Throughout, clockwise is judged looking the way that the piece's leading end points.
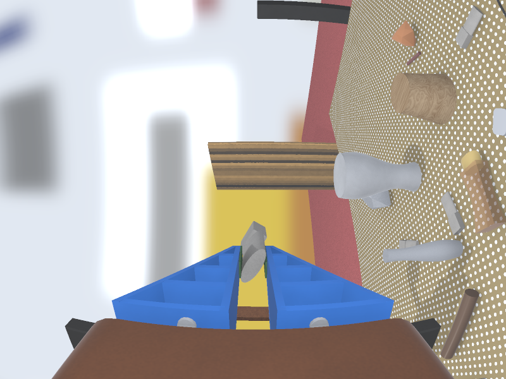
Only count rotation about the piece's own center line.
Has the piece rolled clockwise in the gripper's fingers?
yes
